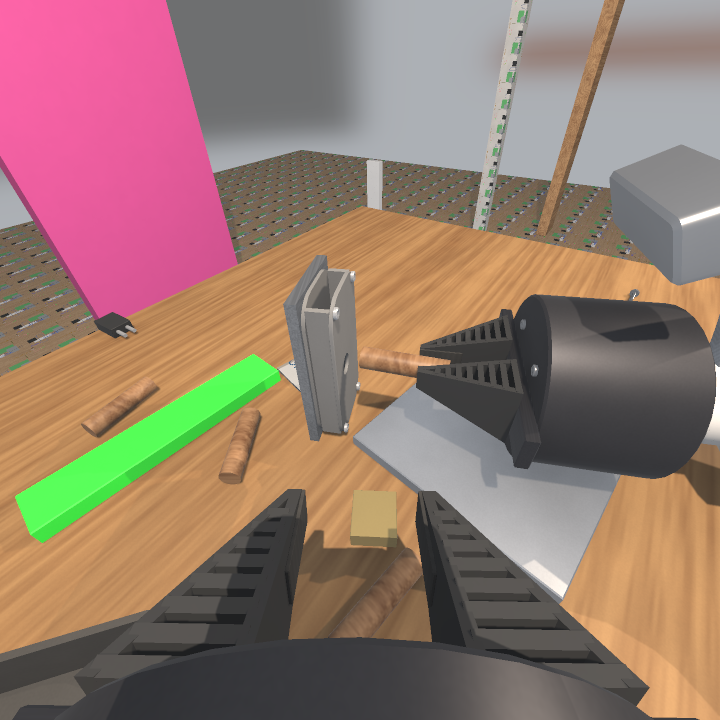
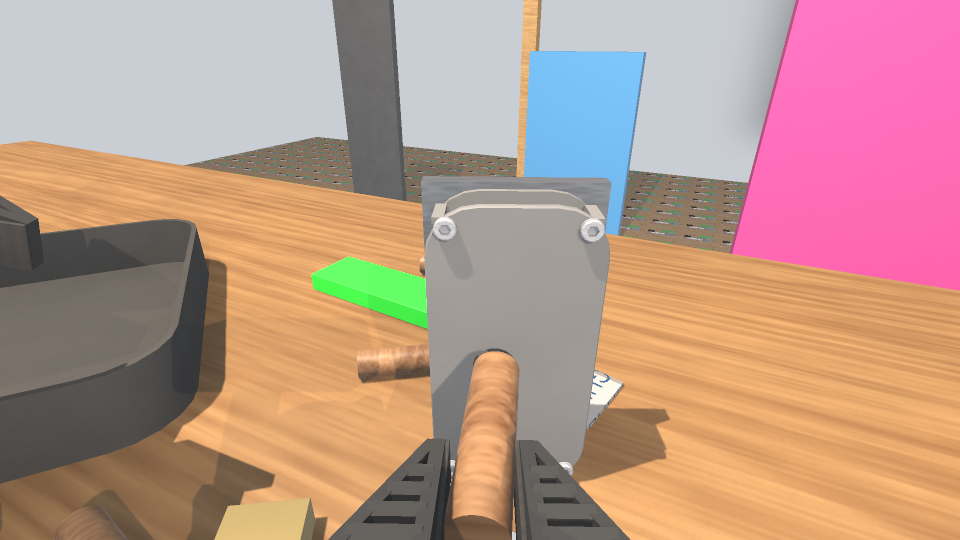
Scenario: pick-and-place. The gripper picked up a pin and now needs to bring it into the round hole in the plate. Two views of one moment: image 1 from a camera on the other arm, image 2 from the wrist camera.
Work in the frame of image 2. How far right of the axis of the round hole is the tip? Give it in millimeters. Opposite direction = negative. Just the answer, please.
0
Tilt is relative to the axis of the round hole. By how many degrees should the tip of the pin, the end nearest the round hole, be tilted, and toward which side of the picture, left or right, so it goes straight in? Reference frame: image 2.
5° to the left
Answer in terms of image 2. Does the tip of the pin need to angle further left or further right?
Further left
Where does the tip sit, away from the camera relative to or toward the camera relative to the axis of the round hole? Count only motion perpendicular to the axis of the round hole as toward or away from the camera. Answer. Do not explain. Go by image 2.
toward
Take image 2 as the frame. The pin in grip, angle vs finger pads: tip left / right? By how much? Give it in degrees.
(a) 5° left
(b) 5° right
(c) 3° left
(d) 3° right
b
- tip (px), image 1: (362, 357)
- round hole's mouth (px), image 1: (346, 363)
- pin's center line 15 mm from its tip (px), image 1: (389, 361)
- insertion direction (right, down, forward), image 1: [-0.98, -0.10, 0.17]
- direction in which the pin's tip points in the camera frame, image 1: [-0.96, -0.16, 0.24]
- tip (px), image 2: (496, 370)
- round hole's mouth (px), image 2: (494, 366)
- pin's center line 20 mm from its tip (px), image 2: (489, 427)
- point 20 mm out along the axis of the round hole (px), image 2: (495, 417)
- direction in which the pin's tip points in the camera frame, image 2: [0.11, -0.43, 0.90]
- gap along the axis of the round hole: 9 mm
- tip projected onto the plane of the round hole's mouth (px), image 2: (495, 349)
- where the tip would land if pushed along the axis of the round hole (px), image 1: (345, 355)
